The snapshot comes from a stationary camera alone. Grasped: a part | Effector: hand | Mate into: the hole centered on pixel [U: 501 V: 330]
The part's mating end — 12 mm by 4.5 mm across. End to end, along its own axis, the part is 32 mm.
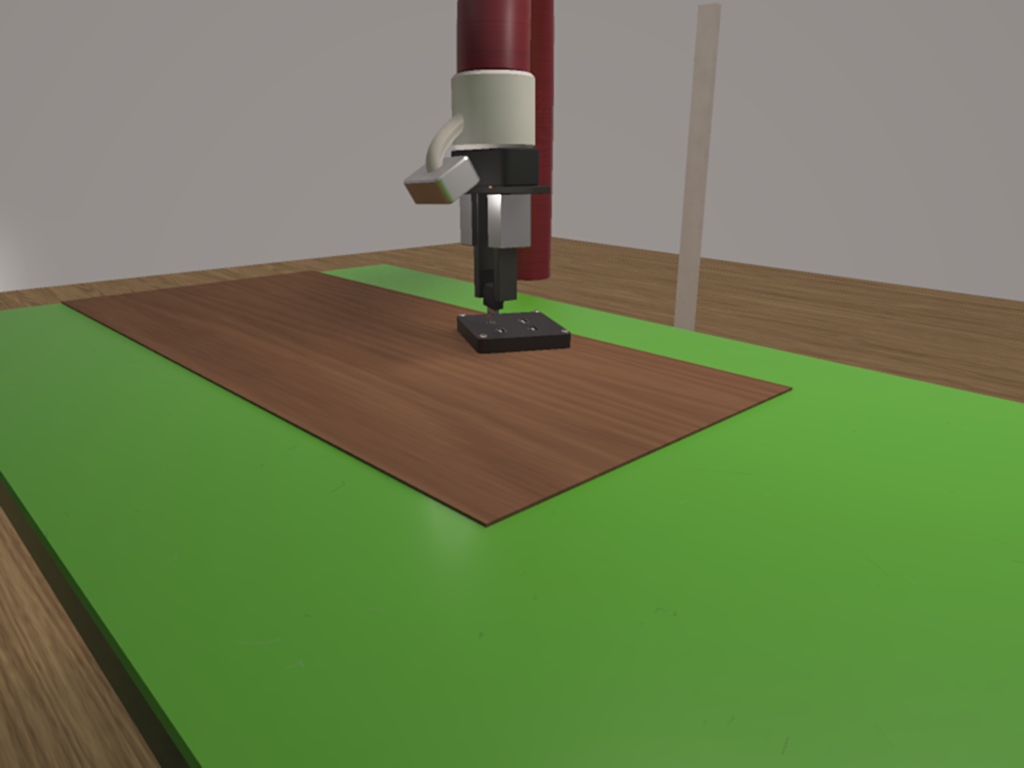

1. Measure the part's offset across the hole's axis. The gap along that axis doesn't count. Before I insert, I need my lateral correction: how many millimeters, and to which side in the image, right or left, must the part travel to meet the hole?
8.1 mm, right
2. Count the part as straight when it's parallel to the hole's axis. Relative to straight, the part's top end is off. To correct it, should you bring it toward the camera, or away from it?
away
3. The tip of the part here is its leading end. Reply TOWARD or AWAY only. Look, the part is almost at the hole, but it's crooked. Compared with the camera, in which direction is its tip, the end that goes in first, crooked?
AWAY
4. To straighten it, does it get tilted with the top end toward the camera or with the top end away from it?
Top away
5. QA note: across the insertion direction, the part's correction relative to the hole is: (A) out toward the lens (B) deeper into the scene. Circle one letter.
A
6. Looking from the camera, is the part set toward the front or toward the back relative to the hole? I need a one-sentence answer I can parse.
It is set toward the back.
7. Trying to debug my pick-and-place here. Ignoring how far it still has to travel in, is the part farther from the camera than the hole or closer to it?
Farther
